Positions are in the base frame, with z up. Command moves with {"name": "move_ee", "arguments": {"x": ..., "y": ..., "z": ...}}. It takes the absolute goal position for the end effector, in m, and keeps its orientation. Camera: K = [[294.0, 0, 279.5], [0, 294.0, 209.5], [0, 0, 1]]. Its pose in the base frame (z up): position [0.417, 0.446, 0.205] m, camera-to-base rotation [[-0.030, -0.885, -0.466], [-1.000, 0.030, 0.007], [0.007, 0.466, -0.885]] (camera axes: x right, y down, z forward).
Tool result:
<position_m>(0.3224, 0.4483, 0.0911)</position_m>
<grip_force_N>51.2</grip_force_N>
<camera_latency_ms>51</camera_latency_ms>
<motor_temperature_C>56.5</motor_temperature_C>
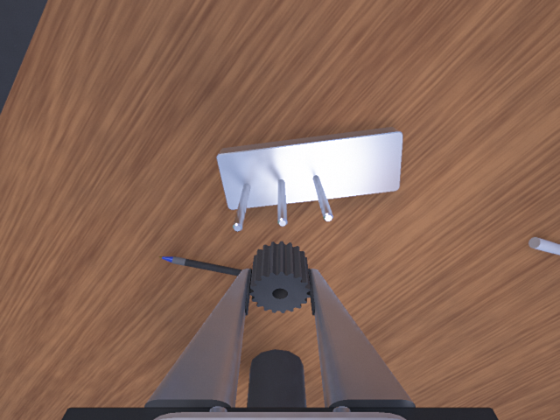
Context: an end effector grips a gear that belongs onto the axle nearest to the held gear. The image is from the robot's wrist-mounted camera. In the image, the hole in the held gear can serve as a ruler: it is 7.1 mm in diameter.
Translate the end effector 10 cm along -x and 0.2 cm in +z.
{"name": "move_ee", "arguments": {"x": 0.2224, "y": 0.4483, "z": 0.0931}}
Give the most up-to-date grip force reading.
51.2 N
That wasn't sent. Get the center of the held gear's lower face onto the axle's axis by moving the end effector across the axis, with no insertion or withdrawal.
{"name": "move_ee", "arguments": {"x": 0.3194, "y": 0.4465, "z": 0.0911}}
